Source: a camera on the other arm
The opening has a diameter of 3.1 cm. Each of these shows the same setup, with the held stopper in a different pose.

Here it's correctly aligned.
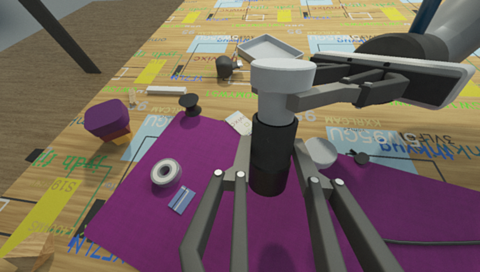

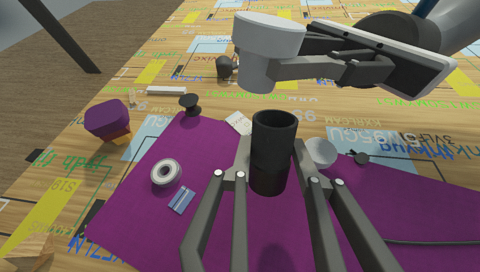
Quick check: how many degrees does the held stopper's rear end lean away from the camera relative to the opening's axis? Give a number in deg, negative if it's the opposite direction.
-9

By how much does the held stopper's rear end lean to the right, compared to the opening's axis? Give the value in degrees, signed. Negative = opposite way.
11

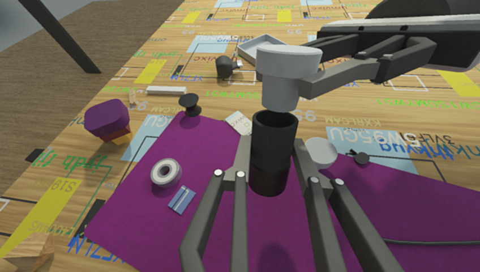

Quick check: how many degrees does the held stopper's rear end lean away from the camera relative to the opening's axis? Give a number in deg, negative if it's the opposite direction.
-1

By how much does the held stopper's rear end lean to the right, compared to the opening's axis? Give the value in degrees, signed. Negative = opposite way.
2

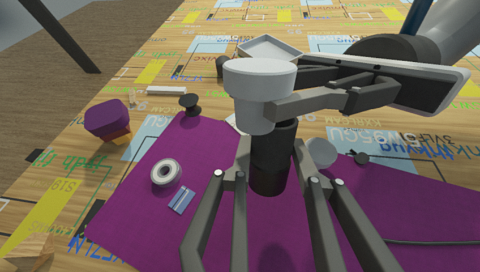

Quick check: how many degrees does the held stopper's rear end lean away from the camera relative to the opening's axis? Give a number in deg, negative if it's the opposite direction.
-2

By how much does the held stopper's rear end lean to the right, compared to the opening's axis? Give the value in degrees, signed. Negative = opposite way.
1

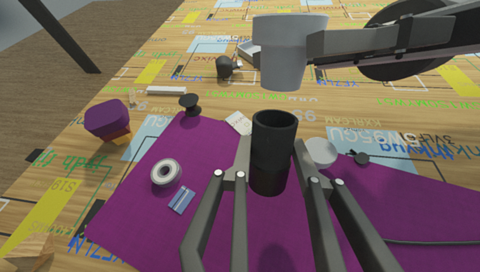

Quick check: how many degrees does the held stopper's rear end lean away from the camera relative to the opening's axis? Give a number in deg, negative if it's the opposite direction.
0

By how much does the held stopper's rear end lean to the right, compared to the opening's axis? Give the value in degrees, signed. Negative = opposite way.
0

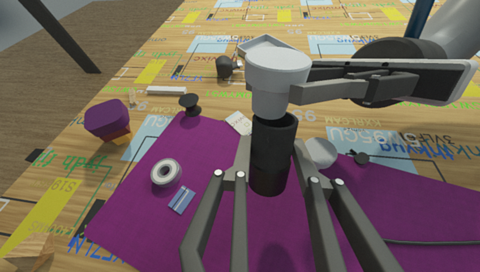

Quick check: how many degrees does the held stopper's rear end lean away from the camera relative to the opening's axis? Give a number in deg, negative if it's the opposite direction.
-11

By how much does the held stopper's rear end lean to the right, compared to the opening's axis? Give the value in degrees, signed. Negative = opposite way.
4

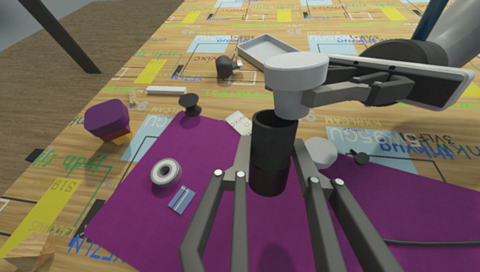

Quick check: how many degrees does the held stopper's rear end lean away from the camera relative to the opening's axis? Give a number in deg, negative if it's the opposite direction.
-7

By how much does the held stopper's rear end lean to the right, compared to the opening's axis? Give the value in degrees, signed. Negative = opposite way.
-7

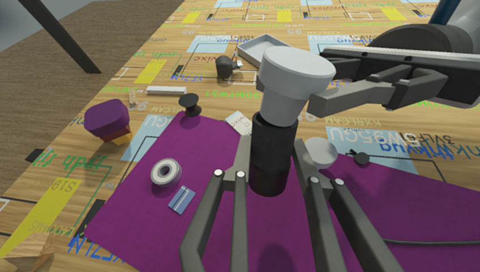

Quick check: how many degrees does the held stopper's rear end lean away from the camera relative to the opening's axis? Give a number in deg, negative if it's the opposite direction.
-10

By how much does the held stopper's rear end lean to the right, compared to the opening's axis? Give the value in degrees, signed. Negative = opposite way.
11
